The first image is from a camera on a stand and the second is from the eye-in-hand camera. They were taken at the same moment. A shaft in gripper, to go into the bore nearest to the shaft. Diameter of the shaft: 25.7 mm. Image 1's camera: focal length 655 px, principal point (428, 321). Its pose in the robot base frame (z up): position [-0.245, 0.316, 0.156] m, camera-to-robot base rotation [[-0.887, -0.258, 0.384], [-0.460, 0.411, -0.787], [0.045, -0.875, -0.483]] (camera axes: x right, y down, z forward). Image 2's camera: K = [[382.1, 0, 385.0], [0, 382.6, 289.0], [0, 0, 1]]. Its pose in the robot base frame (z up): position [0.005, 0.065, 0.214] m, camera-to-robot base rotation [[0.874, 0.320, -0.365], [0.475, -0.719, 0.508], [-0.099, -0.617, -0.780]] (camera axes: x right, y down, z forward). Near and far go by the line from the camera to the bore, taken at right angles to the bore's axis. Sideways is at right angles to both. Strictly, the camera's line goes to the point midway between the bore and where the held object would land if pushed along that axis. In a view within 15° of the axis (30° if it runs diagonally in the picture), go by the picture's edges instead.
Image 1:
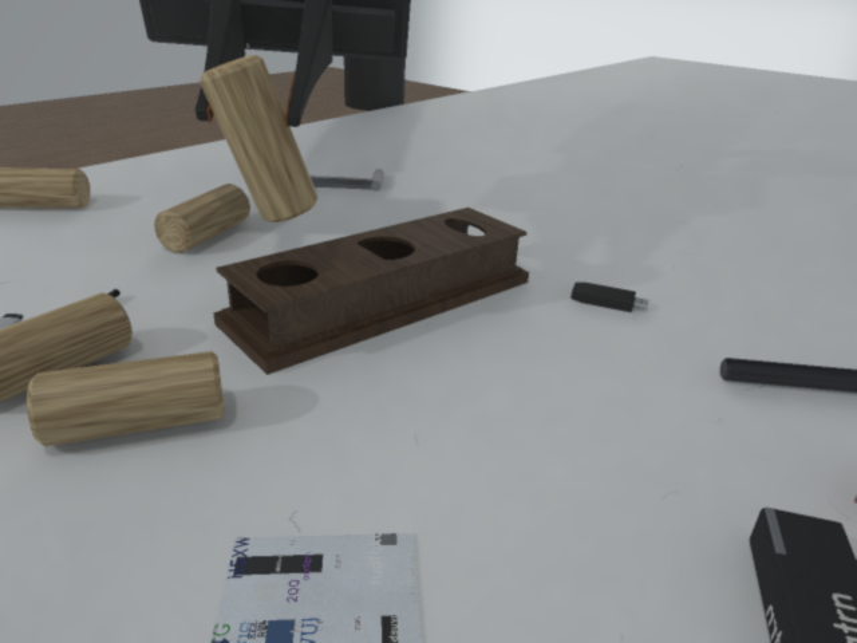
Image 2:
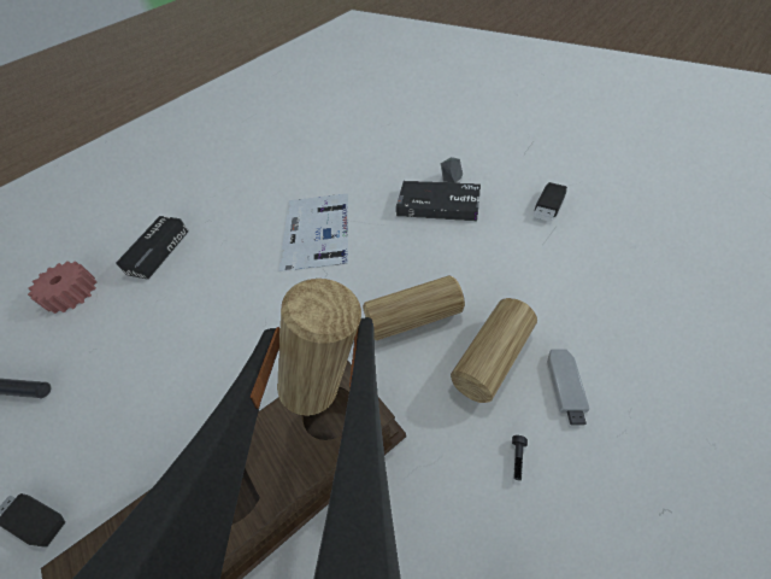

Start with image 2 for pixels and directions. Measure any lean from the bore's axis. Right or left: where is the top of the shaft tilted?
right
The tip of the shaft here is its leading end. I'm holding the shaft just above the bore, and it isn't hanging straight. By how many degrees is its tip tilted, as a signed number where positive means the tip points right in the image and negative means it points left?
-17°
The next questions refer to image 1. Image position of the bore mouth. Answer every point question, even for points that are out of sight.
(287, 273)
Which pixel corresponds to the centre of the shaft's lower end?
(291, 210)
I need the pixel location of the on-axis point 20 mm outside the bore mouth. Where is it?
(285, 231)
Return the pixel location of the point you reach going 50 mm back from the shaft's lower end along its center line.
(242, 95)
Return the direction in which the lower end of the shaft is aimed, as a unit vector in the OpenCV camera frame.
[0.28, 0.82, 0.49]
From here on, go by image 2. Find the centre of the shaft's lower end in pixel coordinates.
(307, 388)
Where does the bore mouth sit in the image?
(328, 411)
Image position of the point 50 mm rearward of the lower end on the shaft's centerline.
(319, 325)
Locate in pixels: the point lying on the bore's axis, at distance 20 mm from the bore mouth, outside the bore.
(319, 395)
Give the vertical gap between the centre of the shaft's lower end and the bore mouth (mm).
29 mm
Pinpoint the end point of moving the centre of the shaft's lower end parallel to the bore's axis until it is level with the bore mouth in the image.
(322, 412)
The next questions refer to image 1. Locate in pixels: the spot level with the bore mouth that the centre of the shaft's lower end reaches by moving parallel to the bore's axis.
(295, 272)
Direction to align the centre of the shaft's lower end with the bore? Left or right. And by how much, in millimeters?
left, 3 mm
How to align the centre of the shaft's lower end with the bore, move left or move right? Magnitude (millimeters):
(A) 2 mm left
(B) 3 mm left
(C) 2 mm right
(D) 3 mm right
B
